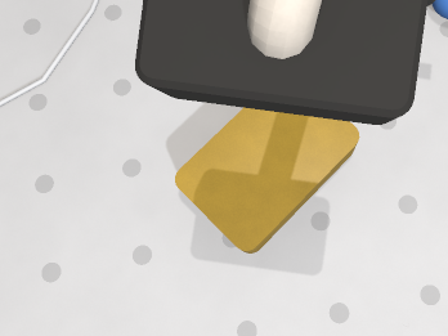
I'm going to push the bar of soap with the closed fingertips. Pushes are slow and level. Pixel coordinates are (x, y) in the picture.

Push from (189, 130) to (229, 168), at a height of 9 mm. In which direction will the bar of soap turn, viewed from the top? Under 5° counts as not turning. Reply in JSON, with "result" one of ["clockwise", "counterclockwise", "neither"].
{"result": "counterclockwise"}
